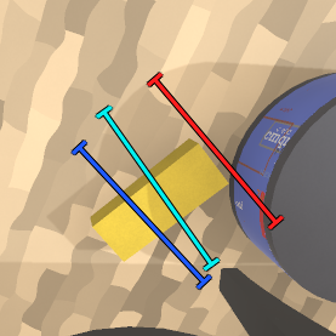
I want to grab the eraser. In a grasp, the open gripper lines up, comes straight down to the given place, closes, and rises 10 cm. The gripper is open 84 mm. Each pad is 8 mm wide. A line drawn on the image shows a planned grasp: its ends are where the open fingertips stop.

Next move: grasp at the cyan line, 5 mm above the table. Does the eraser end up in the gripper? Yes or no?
Yes
